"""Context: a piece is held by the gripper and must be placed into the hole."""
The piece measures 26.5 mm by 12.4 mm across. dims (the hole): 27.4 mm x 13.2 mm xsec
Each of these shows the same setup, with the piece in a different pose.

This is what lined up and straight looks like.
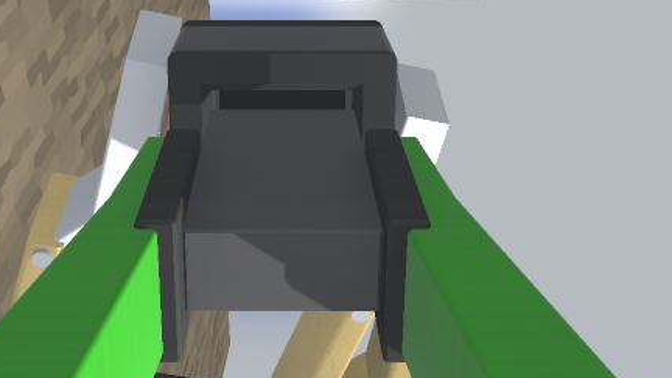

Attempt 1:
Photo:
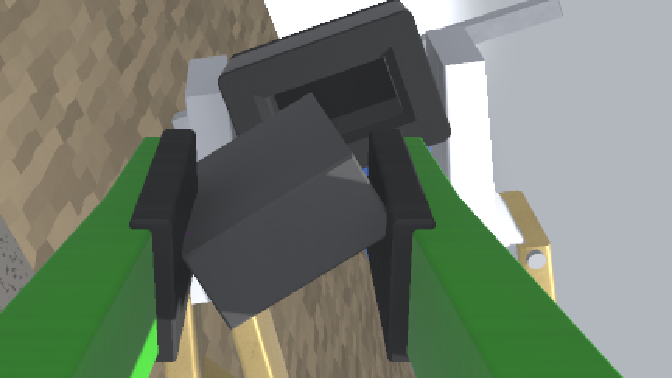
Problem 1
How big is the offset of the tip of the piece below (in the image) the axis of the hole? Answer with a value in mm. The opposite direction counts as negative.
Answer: +4

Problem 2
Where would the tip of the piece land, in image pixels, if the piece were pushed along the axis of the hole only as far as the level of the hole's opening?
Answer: (274, 123)

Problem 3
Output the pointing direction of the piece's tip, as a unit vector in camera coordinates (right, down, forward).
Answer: [-0.08, -0.18, 0.98]

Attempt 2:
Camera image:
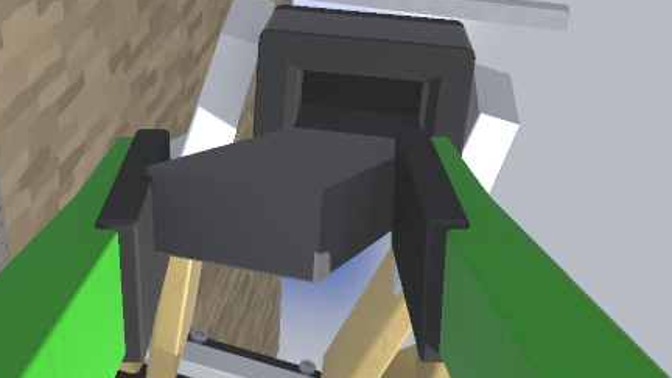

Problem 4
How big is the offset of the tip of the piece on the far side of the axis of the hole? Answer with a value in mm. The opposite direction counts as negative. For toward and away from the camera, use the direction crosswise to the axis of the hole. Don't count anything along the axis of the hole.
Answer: +4

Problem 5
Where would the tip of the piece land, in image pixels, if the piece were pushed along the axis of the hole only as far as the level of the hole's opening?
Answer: (359, 129)

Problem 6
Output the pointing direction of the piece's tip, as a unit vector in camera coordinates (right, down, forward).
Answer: [0.41, -0.09, 0.91]
